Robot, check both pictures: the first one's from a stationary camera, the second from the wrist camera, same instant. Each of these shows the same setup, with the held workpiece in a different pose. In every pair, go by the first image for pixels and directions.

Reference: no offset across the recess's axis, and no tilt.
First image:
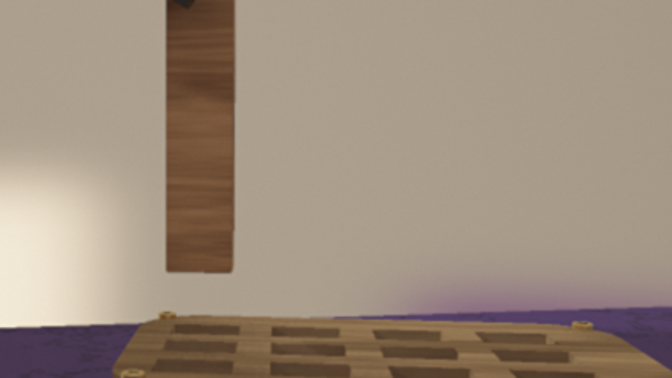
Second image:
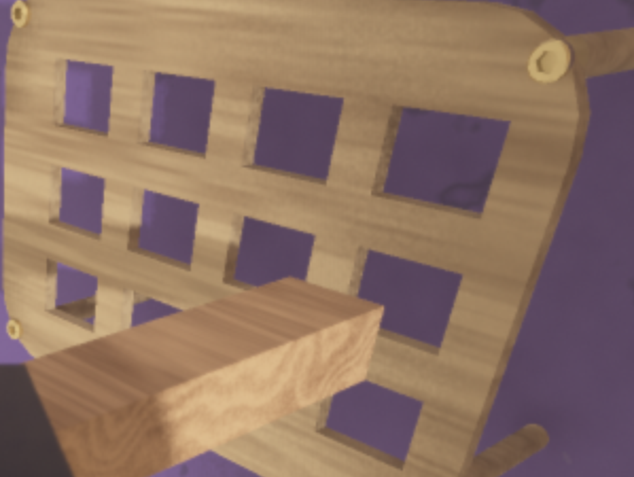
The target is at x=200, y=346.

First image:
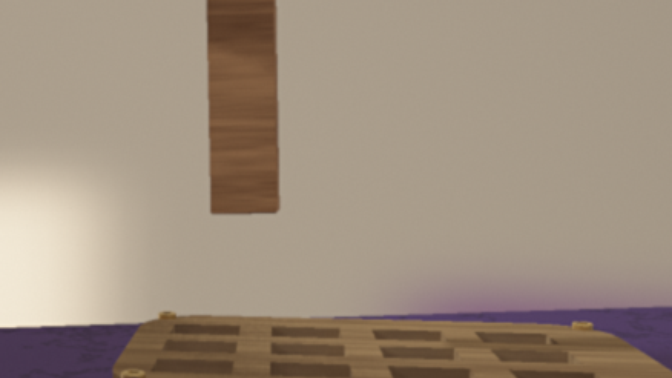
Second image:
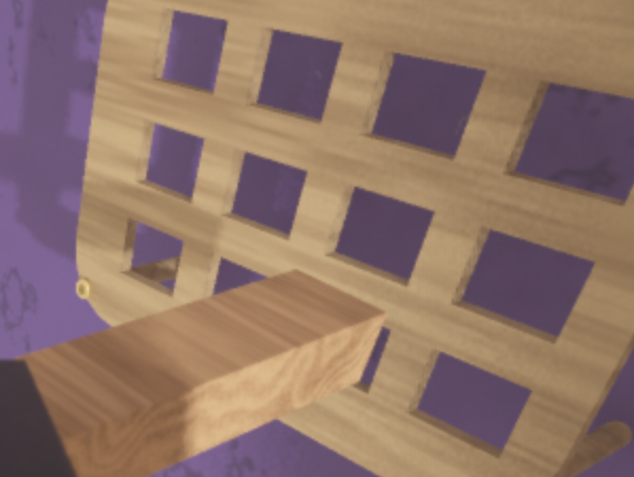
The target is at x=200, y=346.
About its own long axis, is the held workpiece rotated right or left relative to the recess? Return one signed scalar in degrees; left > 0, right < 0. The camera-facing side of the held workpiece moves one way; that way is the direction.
3

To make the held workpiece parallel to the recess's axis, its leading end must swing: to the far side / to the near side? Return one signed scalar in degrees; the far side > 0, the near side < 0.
1
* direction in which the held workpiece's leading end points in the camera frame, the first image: [0.03, 1.00, 0.06]

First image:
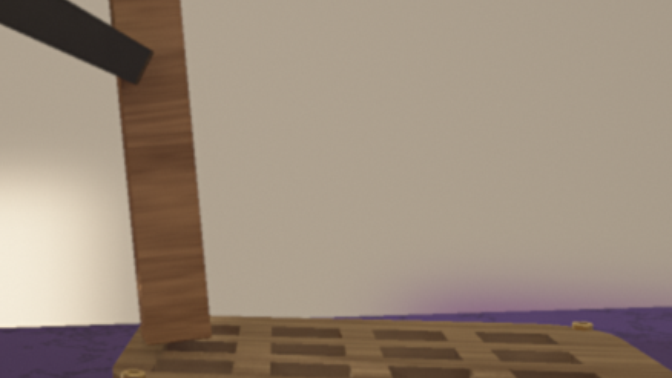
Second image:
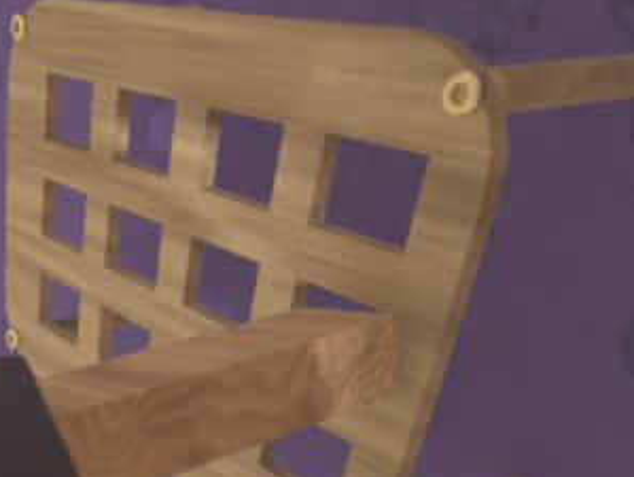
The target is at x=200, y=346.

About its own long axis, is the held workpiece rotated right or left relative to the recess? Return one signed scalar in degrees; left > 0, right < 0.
-14

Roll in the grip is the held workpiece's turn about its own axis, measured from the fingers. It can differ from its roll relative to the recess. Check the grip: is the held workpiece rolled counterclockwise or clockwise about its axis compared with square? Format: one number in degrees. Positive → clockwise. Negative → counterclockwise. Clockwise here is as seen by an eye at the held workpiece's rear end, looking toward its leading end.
-13

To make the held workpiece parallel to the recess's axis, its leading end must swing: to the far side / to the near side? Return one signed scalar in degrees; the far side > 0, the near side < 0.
-1
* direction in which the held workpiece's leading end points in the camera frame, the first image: [0.10, 0.99, 0.09]

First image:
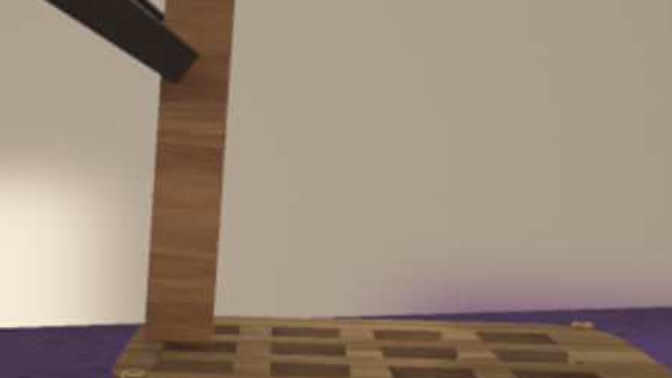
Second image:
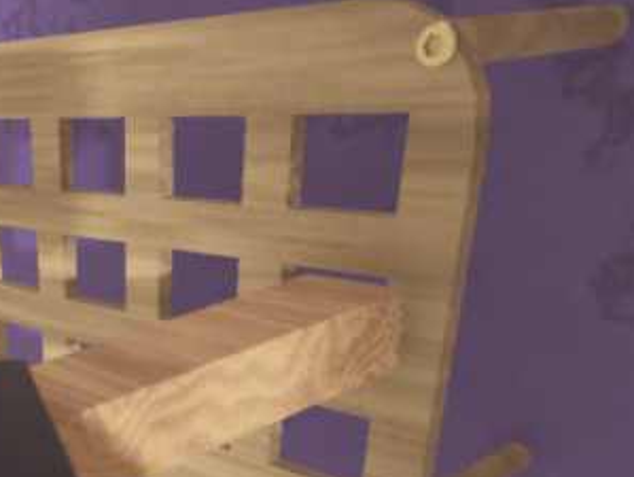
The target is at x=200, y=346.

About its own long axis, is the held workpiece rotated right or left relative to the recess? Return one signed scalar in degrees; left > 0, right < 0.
0

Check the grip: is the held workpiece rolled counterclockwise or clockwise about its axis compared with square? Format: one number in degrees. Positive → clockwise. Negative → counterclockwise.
-8

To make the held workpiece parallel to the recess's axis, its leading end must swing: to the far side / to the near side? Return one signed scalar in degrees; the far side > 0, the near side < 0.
2
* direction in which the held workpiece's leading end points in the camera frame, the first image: [-0.06, 1.00, 0.06]

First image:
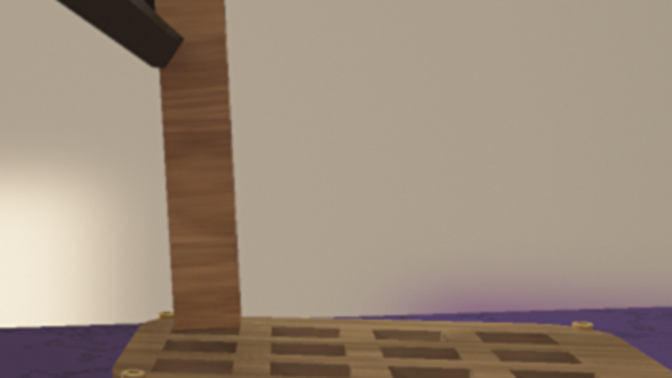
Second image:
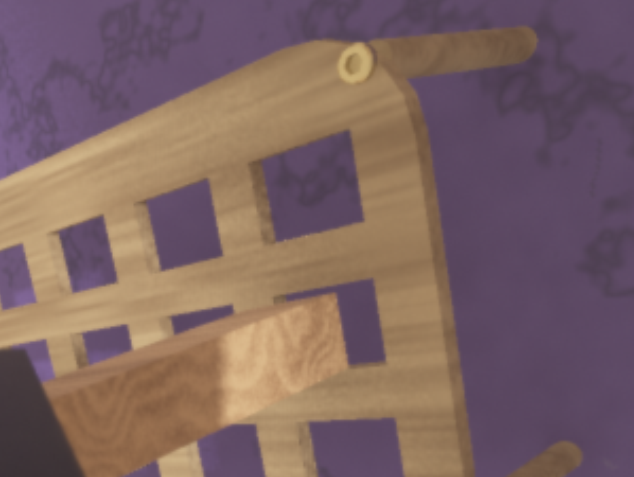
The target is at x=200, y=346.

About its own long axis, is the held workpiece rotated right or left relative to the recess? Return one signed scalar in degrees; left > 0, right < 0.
0

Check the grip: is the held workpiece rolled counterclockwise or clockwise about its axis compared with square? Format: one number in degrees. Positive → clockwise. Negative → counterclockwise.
-25

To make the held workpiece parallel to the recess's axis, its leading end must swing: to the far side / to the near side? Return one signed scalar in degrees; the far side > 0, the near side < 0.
0
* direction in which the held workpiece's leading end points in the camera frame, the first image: [0.06, 1.00, 0.07]
